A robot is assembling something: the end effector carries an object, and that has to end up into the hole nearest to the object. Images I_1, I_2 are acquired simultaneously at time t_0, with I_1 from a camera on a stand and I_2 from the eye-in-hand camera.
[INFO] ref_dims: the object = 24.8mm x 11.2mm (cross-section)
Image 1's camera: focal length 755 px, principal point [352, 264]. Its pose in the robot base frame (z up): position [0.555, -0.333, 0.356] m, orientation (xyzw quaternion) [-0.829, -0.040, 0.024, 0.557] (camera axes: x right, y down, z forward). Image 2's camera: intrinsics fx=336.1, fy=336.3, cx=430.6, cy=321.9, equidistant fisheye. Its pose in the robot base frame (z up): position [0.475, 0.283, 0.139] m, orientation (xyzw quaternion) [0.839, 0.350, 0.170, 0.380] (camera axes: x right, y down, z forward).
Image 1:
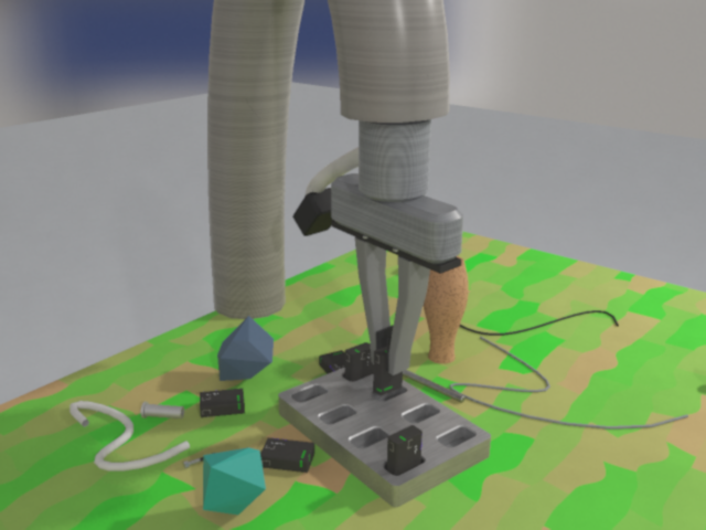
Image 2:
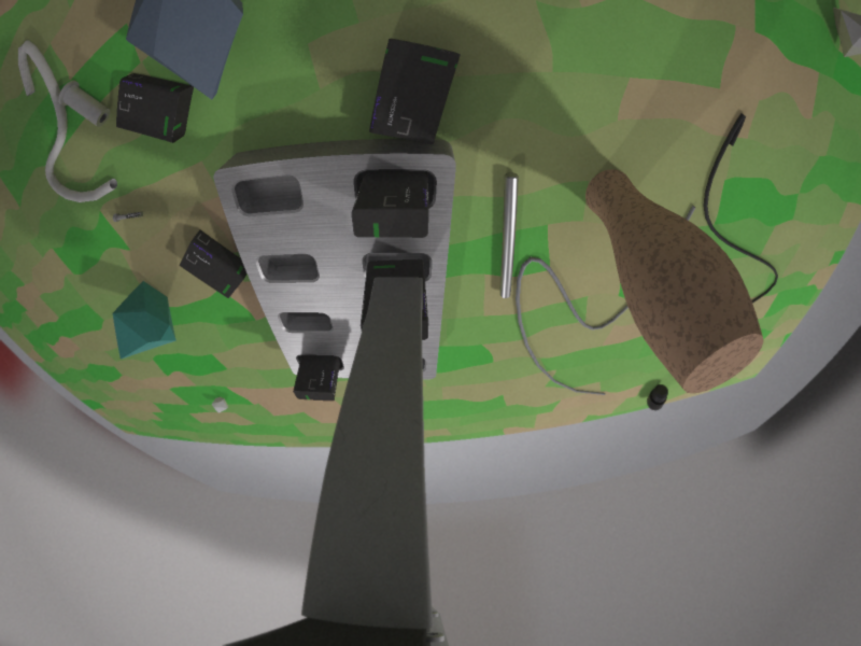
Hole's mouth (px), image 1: [388, 392]
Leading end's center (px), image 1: [387, 389]
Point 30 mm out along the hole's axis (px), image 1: [389, 360]
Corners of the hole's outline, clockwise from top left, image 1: [368, 393], [395, 382], [408, 390], [381, 402]
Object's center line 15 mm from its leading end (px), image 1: [388, 372]
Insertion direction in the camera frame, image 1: [0.00, 0.93, 0.38]
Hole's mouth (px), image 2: [397, 268]
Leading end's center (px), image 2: [395, 269]
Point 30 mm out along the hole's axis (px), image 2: [393, 317]
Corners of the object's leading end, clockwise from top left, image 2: [366, 261], [423, 258], [423, 278], [369, 280]
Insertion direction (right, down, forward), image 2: [-0.02, -0.76, 0.65]
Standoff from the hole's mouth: 3 mm
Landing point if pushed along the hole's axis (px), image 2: [396, 266]
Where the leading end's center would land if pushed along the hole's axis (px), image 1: [387, 391]
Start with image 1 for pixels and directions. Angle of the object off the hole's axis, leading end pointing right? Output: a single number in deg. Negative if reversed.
-1
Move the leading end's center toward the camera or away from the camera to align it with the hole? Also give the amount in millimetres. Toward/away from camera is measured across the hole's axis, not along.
Toward, 1 mm
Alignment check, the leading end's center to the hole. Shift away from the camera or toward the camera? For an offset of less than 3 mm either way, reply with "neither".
neither
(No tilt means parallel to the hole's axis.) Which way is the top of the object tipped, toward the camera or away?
away
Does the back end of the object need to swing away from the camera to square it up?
No
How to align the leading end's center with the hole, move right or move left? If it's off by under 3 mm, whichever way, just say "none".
none
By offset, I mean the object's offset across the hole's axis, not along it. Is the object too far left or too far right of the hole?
left
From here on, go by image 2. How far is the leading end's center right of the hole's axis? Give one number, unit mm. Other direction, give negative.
-1
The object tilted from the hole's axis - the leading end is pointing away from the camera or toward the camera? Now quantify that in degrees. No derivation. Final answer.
Away, 2 deg
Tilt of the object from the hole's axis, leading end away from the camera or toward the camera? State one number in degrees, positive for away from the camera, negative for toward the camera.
2
